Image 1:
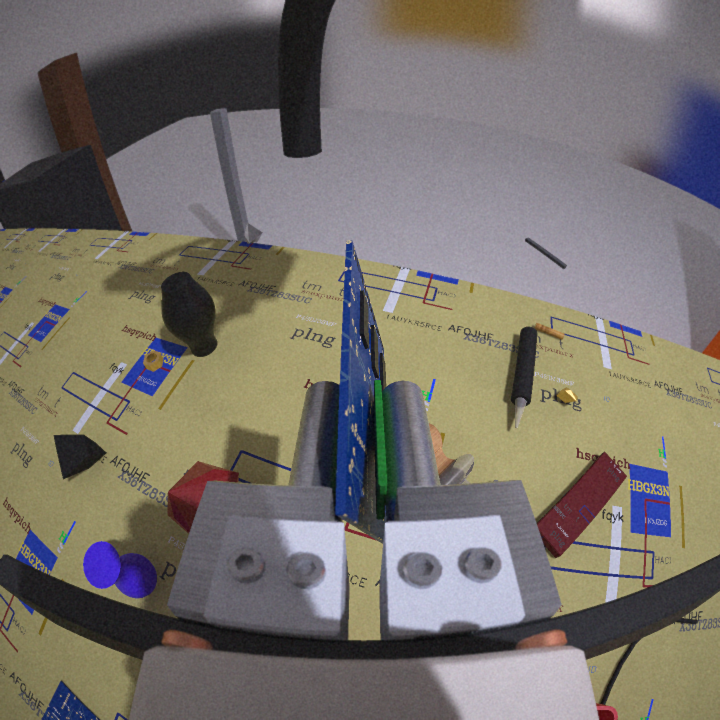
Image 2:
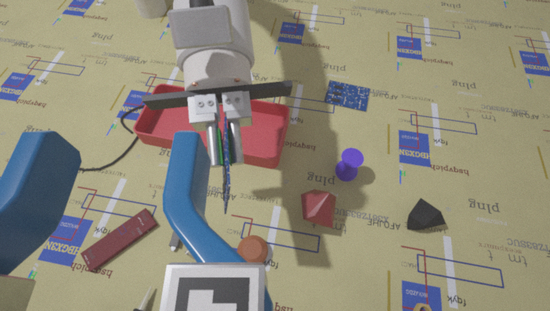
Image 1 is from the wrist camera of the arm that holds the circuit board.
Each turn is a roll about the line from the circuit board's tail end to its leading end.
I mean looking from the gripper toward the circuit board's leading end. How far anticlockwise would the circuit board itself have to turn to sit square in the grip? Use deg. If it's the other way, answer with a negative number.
-12

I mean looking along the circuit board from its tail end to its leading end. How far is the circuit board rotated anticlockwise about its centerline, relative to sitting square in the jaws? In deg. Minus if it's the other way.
+12

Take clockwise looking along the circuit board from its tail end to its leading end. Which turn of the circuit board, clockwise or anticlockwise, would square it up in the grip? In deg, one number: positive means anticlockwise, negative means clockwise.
-12

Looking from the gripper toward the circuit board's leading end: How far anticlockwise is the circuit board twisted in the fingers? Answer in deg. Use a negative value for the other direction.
+12
